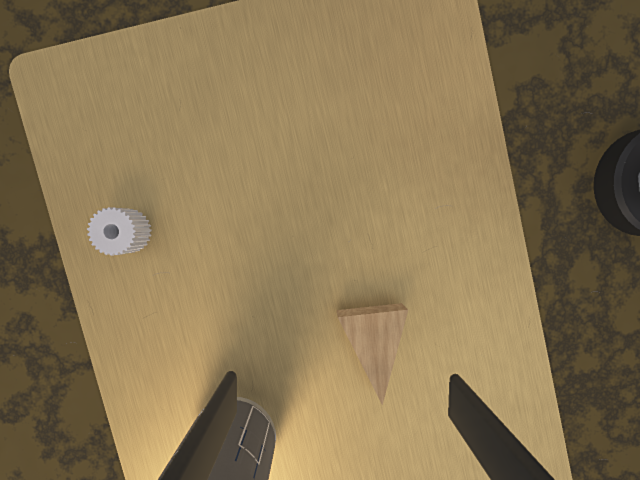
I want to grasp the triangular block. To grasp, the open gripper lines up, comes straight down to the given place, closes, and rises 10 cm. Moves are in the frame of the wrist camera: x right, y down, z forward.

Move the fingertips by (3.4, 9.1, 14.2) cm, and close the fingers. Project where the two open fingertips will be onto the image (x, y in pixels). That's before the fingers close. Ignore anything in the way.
(322, 415) and (417, 416)

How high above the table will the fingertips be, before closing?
0.5 cm

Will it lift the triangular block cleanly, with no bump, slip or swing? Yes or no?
No

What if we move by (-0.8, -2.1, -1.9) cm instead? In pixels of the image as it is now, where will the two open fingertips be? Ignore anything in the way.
(196, 357) and (447, 361)

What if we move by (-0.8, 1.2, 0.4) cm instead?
(220, 418) and (423, 420)

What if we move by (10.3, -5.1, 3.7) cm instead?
(458, 257) and (618, 259)

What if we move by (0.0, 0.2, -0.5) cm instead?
(233, 405) and (452, 407)

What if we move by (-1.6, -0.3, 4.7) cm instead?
(232, 342) and (382, 344)

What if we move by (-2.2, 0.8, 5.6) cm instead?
(225, 356) and (367, 358)

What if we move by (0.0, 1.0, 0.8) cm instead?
(242, 408) and (439, 410)
